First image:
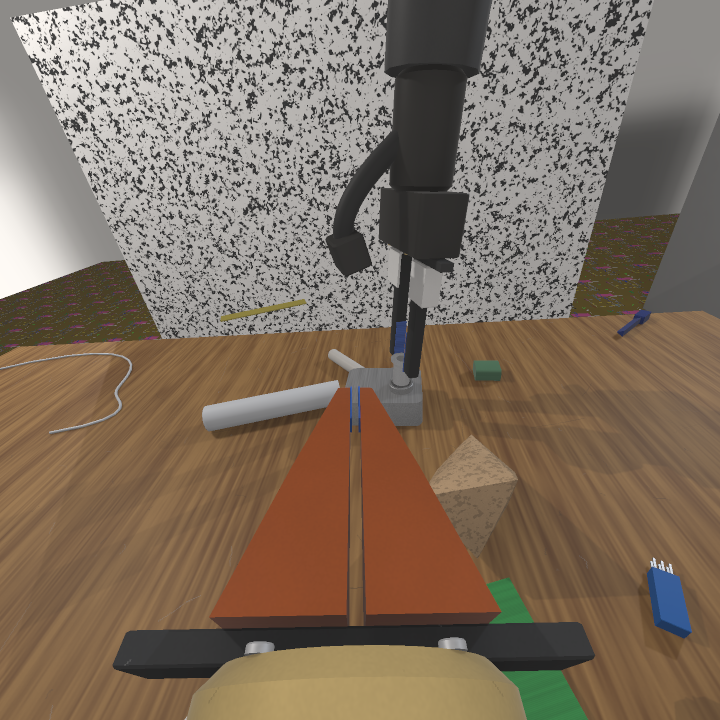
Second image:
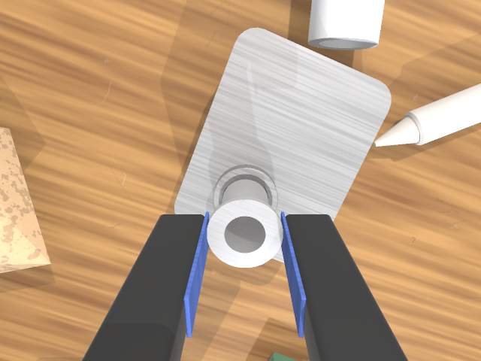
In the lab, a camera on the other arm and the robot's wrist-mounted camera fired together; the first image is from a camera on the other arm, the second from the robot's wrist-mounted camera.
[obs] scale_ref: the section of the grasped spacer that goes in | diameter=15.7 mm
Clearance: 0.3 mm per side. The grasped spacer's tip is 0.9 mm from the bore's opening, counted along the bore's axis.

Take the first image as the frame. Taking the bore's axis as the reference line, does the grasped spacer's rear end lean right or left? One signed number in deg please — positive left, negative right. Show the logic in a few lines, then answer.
Leading end at (400,381)
20 mm back along its center line: (402,363)
If it were straight, that would be at (400,363)
The difference has a component of 2.1 px right
At about 1.11 px/mm, that's 2.1 / 1.11 = 1.9 mm
Its rear end leans asin(1.9 / 20) = 5° that way, so its leading end points left
So: -5
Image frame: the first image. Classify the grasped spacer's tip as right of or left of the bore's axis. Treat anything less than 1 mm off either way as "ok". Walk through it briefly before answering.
Leading end at (400,381), bore at (400,381)
Gap along the axis ≈ 0.9 mm
Pushed straight in, it lands at (400,382)
Its miss has a component of 0.1 px left
Scale that way ≈ 1.07 px/mm
Offset = 0.1 / 1.07 = 0.1 mm
So: ok
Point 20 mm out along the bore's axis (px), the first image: (400,364)
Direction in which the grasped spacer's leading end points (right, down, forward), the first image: [0.00, 0.86, 0.51]
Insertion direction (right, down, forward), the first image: [0.09, 0.85, 0.52]
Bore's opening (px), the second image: (245,200)
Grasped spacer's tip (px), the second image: (245,200)
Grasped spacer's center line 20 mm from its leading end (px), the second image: (245,227)
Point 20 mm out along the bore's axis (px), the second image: (245,219)
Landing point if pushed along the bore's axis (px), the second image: (245,200)
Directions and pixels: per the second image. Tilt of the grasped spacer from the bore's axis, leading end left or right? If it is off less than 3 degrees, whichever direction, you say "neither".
neither
